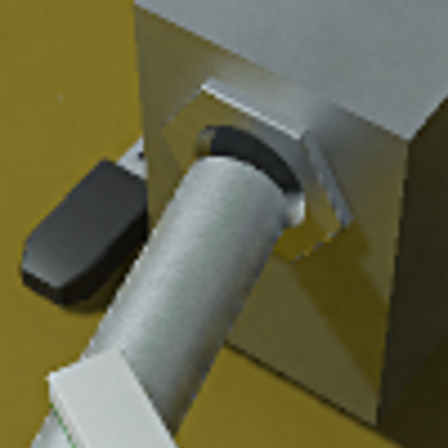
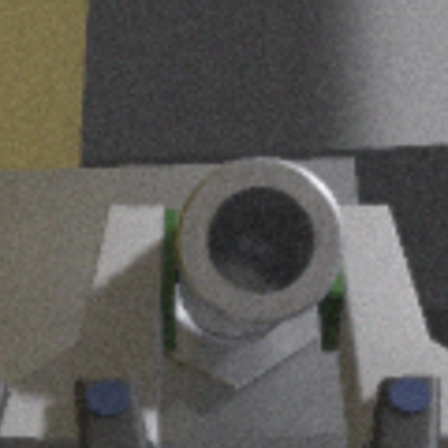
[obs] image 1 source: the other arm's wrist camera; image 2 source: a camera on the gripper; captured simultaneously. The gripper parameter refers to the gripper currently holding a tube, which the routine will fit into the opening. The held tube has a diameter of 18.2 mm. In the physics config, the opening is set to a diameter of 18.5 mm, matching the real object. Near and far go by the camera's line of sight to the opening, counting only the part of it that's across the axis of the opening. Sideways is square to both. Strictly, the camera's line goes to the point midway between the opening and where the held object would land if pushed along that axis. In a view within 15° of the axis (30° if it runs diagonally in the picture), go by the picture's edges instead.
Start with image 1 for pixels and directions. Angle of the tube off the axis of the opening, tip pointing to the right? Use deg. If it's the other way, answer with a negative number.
-10.8
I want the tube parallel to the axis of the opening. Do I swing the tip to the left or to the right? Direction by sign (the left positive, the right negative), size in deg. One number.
-10.8
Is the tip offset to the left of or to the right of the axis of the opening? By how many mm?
0.7 mm right
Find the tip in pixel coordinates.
(238, 196)
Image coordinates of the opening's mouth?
(249, 177)
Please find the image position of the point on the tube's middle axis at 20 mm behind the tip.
(187, 287)
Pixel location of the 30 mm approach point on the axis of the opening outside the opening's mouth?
(139, 298)
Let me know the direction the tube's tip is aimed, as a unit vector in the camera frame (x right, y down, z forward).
[0.38, -0.78, 0.50]
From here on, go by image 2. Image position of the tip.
(232, 283)
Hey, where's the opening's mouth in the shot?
(230, 285)
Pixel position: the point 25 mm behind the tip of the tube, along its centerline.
(239, 273)
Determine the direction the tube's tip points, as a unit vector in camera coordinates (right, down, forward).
[0.03, 0.28, 0.96]
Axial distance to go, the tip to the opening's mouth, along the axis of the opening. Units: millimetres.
4.4 mm
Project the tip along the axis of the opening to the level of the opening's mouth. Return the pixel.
(231, 290)
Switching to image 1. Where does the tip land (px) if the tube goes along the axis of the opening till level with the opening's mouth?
(253, 179)
